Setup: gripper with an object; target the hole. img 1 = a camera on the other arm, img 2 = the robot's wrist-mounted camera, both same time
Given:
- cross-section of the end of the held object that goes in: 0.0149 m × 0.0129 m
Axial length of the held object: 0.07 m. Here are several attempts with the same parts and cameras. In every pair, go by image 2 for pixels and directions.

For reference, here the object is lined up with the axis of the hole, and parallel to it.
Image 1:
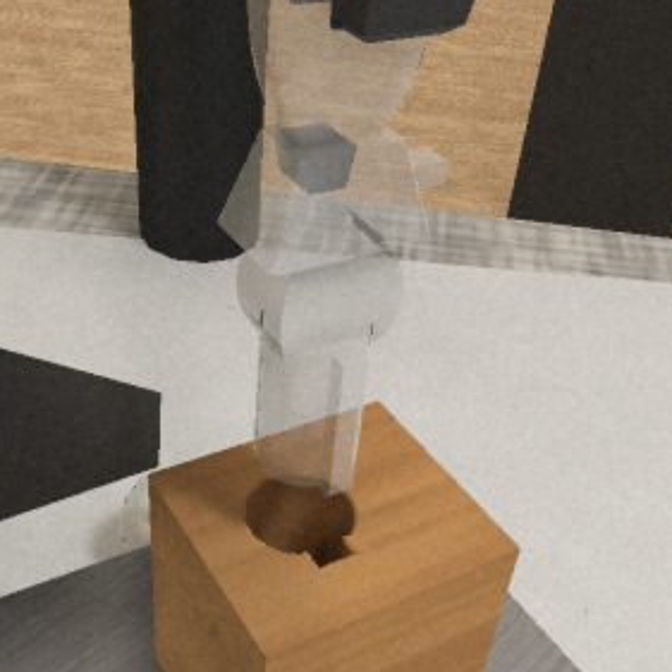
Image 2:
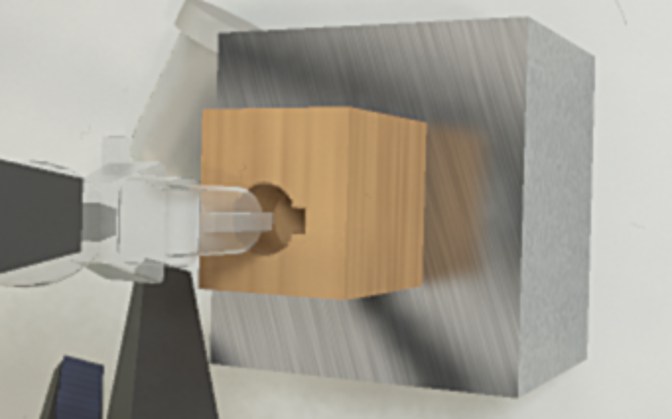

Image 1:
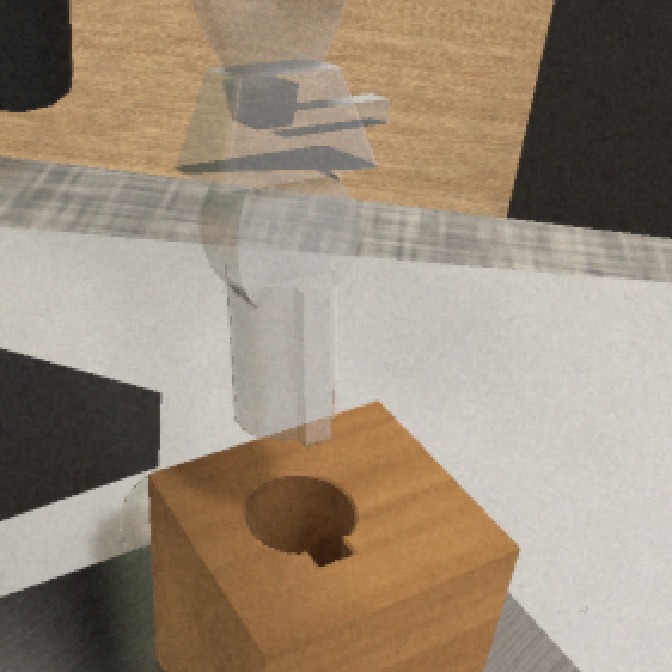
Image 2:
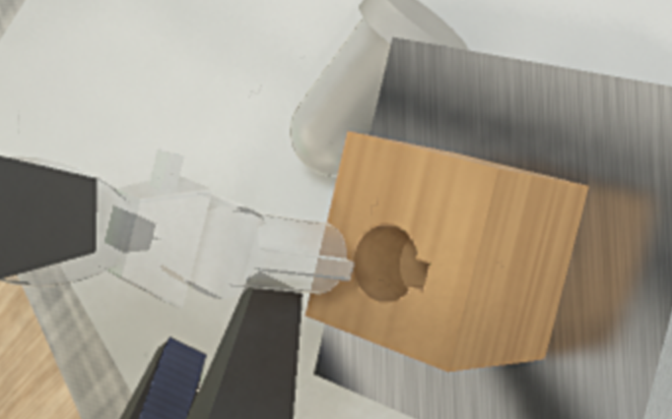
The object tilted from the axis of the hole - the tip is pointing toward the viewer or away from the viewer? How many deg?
toward, 11°
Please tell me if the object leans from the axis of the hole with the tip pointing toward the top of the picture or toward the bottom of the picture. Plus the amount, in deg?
down, 4°
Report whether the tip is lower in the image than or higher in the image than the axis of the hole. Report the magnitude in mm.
higher, 0.6 mm
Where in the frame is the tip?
(323, 258)
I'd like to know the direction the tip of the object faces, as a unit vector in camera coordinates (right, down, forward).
[0.72, 0.13, 0.68]

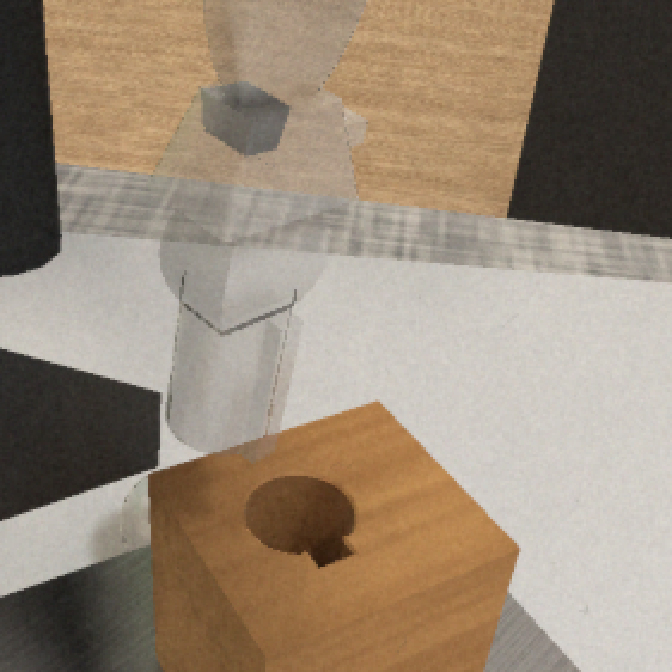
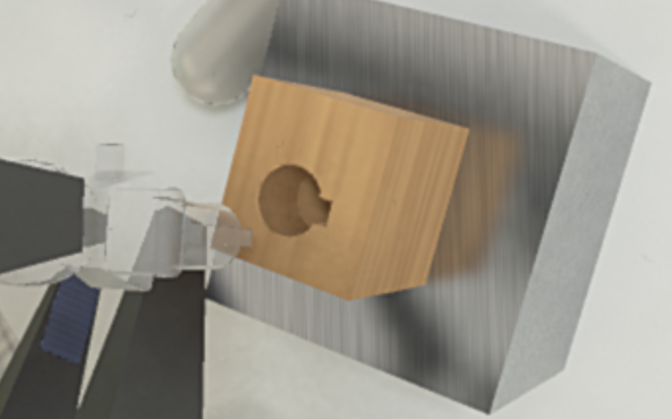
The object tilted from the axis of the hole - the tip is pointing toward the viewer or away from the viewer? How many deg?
away, 5°
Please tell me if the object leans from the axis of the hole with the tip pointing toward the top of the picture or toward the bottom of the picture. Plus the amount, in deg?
down, 4°
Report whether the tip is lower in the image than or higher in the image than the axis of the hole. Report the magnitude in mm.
lower, 6.5 mm
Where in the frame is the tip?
(214, 236)
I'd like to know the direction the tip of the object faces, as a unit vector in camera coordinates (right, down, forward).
[0.36, 0.07, 0.93]

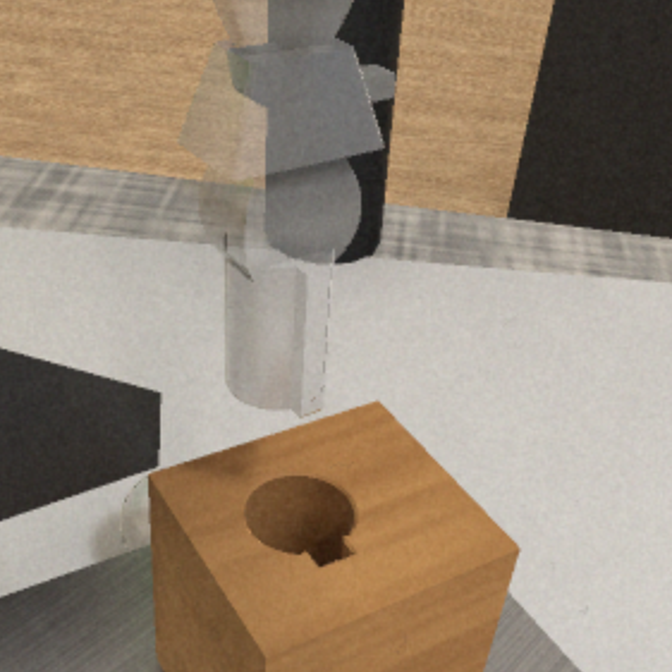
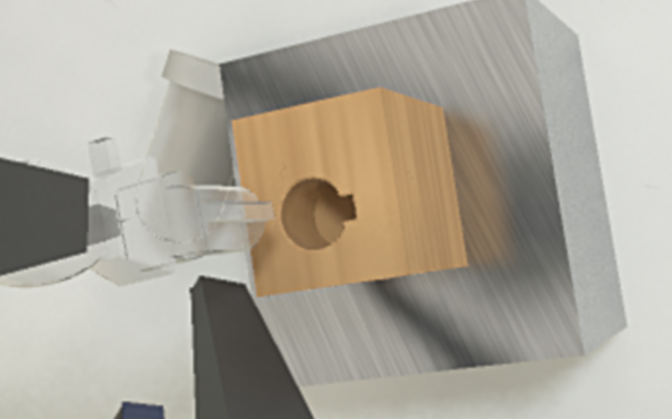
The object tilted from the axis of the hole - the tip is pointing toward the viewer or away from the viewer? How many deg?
toward, 3°
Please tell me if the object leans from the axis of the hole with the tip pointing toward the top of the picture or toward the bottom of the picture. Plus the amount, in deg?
up, 1°
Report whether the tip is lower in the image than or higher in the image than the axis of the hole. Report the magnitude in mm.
lower, 1.3 mm
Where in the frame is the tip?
(237, 220)
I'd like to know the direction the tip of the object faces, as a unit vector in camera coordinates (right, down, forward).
[0.43, 0.01, 0.90]

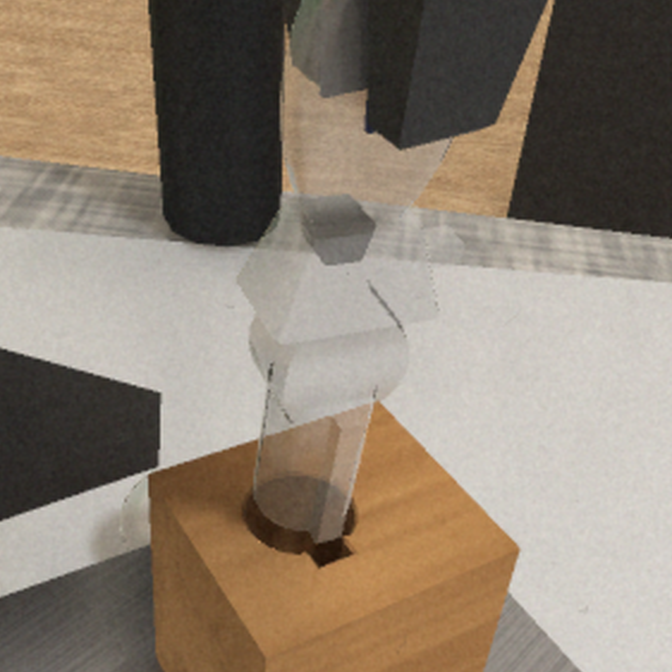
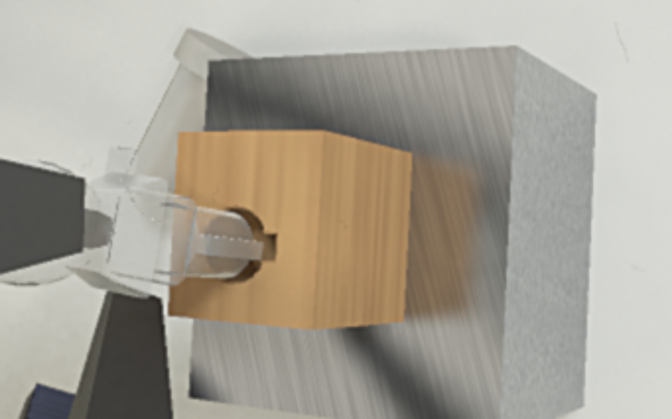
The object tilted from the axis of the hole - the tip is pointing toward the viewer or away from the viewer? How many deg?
away, 4°
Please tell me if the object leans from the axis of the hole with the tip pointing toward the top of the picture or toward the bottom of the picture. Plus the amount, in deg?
down, 2°
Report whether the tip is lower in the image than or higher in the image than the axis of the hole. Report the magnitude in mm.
0.0 mm
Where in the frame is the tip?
(225, 245)
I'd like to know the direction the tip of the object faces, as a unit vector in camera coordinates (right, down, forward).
[0.40, 0.10, 0.91]
